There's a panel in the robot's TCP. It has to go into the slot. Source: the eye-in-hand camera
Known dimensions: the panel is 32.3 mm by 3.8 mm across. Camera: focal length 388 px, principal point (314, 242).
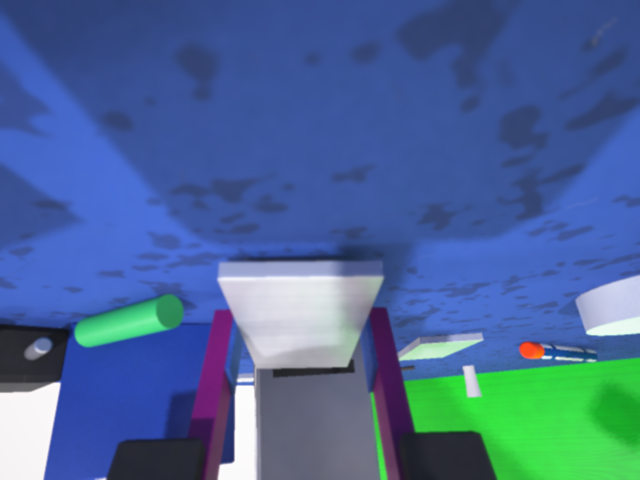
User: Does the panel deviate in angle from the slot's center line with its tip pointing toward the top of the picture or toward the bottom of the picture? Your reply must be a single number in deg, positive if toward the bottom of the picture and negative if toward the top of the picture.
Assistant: +7
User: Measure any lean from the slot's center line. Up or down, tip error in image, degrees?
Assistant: Down 7°
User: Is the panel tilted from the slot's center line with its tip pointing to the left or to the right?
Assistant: right
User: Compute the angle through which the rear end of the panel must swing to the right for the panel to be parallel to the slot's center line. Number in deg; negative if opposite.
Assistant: +7
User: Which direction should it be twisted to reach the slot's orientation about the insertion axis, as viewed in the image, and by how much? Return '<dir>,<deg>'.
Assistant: counterclockwise,3
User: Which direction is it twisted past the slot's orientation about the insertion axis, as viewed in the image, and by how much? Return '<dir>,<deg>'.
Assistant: clockwise,3
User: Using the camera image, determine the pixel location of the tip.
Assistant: (301, 362)
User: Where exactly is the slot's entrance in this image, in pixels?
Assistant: (314, 367)
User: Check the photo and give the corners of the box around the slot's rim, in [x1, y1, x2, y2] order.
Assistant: [272, 358, 355, 377]
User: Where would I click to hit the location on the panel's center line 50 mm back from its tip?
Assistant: (301, 312)
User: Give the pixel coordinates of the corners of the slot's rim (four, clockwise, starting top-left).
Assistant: (272, 362), (353, 358), (355, 372), (272, 377)
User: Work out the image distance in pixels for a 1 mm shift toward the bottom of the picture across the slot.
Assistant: 2.5
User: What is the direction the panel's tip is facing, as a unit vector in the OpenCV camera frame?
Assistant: [-0.03, 0.51, 0.86]
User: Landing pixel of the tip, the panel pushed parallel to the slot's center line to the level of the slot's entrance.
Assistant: (295, 368)
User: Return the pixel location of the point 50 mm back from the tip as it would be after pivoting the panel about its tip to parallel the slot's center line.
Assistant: (324, 338)
